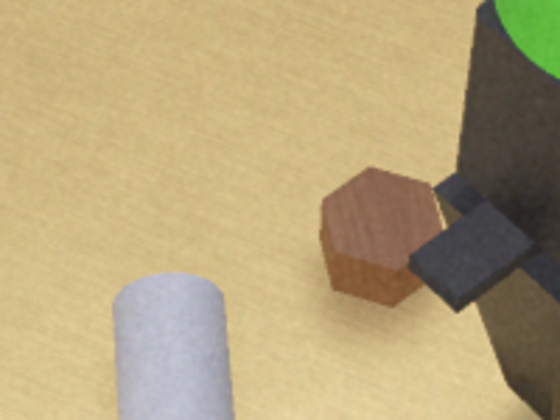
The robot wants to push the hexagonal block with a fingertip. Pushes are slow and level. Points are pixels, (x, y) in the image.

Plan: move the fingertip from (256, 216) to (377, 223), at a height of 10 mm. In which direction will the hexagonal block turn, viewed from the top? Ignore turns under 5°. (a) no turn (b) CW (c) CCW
b
